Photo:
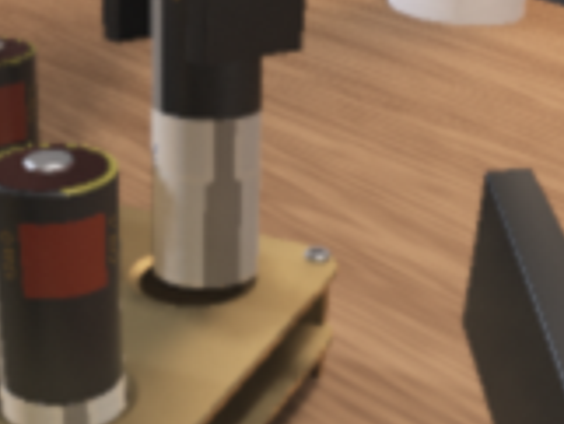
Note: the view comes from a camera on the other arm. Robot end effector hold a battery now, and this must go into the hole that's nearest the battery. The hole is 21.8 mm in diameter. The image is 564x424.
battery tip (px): (205, 268)
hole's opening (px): (192, 277)
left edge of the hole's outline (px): (137, 277)
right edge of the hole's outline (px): (246, 277)
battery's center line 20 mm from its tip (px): (206, 173)
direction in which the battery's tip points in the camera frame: [-0.02, 0.90, 0.44]
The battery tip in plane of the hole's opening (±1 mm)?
yes
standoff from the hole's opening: 0.9 mm
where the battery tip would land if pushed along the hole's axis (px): (205, 272)
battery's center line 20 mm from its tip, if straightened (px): (206, 176)
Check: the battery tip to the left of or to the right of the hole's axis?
right
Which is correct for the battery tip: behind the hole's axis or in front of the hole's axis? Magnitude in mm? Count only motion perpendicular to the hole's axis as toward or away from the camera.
behind, 2.1 mm
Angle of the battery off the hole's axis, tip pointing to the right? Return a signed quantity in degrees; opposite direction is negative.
0.0
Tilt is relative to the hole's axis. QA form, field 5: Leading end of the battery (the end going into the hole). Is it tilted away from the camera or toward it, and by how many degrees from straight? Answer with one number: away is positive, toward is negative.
-4.9°
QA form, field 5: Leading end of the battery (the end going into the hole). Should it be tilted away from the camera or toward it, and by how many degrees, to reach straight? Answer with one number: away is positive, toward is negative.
4.9°
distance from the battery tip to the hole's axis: 3.4 mm
